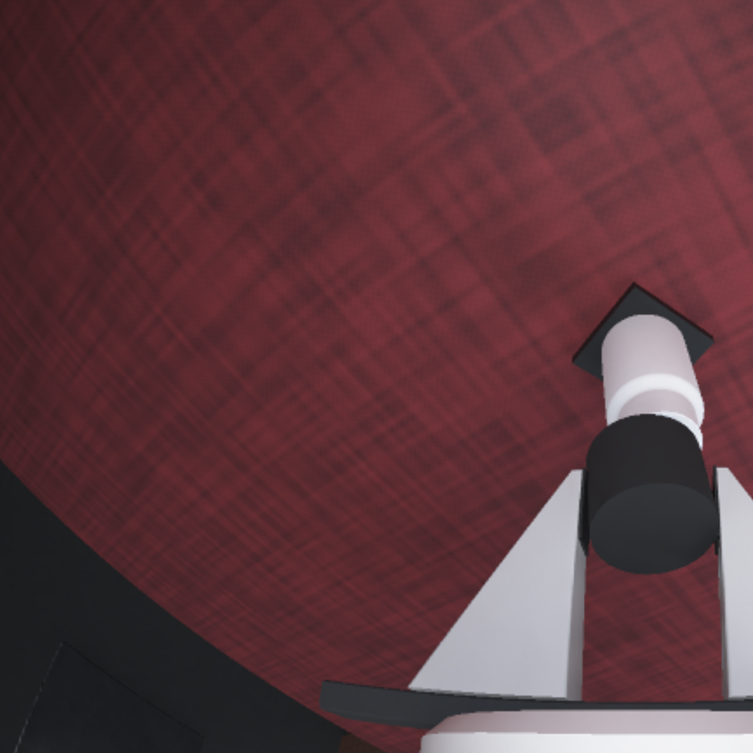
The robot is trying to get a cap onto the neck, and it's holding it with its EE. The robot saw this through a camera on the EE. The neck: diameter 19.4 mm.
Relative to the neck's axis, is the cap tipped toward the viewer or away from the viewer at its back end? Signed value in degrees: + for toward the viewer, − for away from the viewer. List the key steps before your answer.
Leading end at [643, 460]
20 mm back along its center line: [653, 525]
If it were straight, that would be at [653, 525]
The difference has a component of 0.0 px away from the viewer
At about 3.62 px/mm, that's 0.0 / 3.62 = 0.0 mm
Its back end leans asin(0.0 / 20) = 0° that way
Answer: 0
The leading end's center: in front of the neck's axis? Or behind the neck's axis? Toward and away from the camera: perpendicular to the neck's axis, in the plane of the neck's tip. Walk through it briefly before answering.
Leading end at [643, 460], neck at [661, 446]
Gap along the axis ≈ 9.1 mm
Pushed straight on, it lands at [640, 434]
Its miss has a component of 15.4 px toward the viewer
Scale that way ≈ 3.43 px/mm
Offset = 15.4 / 3.43 = 4.5 mm
Answer: in front
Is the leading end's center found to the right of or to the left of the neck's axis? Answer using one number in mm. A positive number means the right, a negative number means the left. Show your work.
Leading end at [643, 460], neck at [661, 446]
Gap along the axis ≈ 9.1 mm
Pushed straight on, it lands at [640, 434]
Its miss has a component of 19.3 px to the left
Scale that way ≈ 4.36 px/mm
Offset = 19.3 / 4.36 = 4.4 mm
Answer: -4.4
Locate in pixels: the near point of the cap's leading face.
[635, 414]
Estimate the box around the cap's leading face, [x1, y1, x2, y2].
[586, 413, 700, 502]
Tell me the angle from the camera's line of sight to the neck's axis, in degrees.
39
